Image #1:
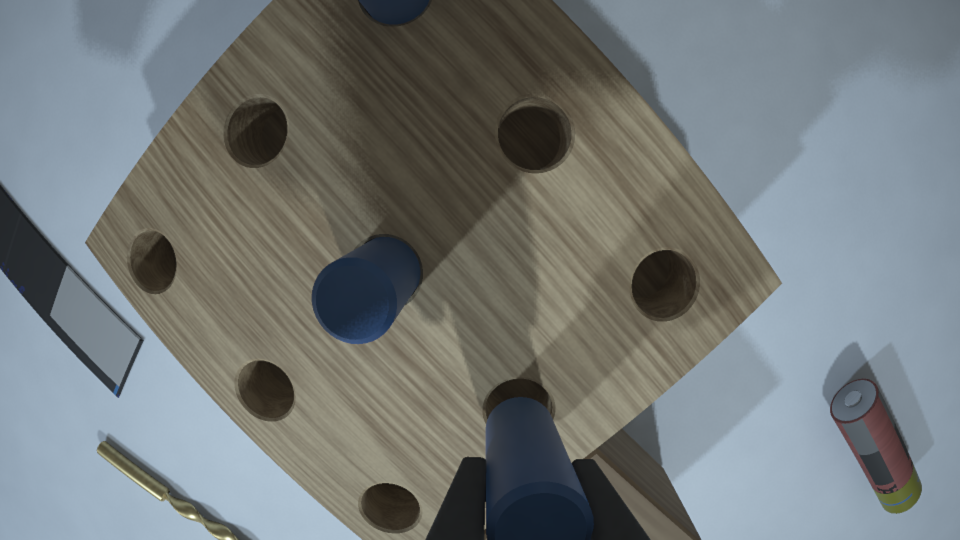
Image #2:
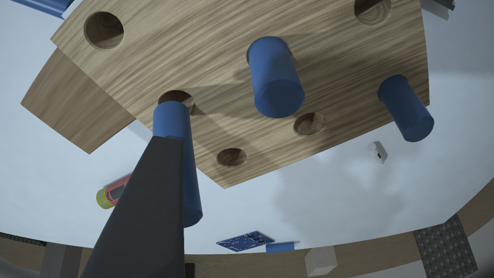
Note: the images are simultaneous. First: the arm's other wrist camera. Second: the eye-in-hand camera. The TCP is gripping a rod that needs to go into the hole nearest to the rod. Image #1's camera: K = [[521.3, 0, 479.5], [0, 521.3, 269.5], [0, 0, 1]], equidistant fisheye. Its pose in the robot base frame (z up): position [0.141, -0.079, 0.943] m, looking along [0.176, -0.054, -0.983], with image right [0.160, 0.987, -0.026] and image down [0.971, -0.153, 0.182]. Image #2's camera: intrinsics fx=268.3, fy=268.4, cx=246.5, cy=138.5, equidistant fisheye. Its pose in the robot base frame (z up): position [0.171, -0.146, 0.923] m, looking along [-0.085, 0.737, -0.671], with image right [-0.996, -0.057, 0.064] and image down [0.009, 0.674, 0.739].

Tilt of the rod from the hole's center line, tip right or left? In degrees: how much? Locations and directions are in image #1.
Left, 2°
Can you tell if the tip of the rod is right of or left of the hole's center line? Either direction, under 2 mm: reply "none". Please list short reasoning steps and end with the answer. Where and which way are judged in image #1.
Tip at x=519, y=428, hole at x=519, y=410
Gap along the axis ≈ 4.4 mm
Pushed straight in, it lands at x=518, y=418
Its miss has a component of 1.2 px left
Scale that way ≈ 4.89 px/mm
Offset = 1.2 / 4.89 = 0.2 mm
So: none
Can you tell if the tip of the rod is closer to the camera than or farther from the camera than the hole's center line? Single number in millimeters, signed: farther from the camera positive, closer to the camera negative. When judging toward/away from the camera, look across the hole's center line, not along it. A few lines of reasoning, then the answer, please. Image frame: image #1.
Image #1: tip at x=519, y=428, hole at x=519, y=410
Image #2: tip at x=171, y=112, hole at x=177, y=105
Let g be the gap along the axis, d the offset away from image #1's camera, and s the offset to the right in image #1
s ≈ -0.2 mm
In image #1 it looks 3.5 mm out along the axis: 0.44 g + 0.9 d = 3.5
In image #2 it looks 3.0 mm out along the axis: 0.66 g + 0.16 d + 0.73 s = 3.0
Solving: g = 4.3 mm, d = 1.8 mm
So: 1.8
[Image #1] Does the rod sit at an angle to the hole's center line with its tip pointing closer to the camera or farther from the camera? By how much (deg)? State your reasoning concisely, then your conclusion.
Tip at x=519, y=428
30 mm back along its center line: x=532, y=492
If it were straight, that would be at x=528, y=520
The difference has a component of 26.1 px closer to the camera
At about 5.36 px/mm, that's 26.1 / 5.36 = 4.9 mm
Its tail end leans asin(4.9 / 30) = 9° that way, so its tip points farther from the camera
So: Farther, 9°
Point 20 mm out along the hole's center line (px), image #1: x=524, y=461
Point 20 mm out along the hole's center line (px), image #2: x=170, y=145
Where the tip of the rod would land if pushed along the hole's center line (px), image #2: x=172, y=104
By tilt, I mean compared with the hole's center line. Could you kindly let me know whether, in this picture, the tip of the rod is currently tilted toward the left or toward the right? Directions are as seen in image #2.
The tip is tilted toward the left.
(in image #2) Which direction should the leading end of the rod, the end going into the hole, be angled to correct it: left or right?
right
